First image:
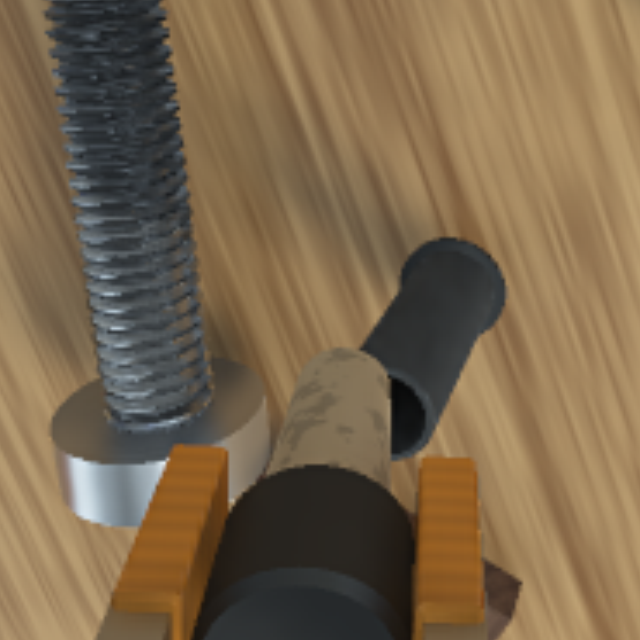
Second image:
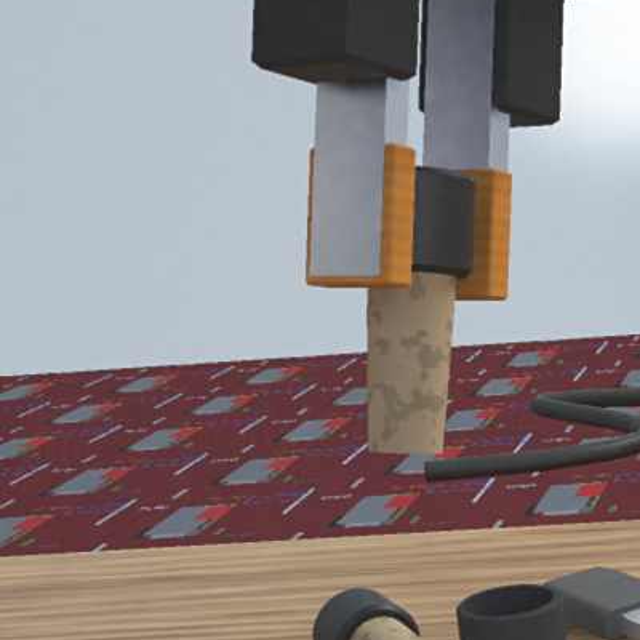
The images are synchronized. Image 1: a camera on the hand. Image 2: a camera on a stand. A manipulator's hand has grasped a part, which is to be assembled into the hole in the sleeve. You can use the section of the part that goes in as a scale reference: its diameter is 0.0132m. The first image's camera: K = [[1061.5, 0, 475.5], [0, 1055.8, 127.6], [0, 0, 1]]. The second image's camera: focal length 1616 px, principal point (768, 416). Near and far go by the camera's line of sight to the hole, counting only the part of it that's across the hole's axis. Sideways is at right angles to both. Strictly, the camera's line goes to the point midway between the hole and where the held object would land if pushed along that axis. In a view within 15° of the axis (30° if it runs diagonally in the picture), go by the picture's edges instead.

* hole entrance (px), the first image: (381, 414)
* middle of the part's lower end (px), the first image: (343, 388)
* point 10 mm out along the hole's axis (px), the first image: (359, 452)
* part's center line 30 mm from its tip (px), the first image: (316, 558)
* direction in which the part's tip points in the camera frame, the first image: [-0.04, -0.30, 0.95]
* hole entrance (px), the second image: (509, 600)
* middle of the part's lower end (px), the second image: (405, 452)
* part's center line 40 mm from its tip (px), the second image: (415, 193)
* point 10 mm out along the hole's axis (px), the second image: (501, 538)
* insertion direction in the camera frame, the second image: [0.08, 0.97, 0.22]
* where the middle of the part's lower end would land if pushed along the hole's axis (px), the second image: (423, 588)
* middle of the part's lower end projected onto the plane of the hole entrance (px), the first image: (396, 309)
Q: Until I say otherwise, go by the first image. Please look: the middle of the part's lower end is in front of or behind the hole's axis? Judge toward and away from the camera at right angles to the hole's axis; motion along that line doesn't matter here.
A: in front
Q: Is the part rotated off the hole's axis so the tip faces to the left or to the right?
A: left
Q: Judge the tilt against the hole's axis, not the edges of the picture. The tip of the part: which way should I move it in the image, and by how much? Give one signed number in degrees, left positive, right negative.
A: -13°
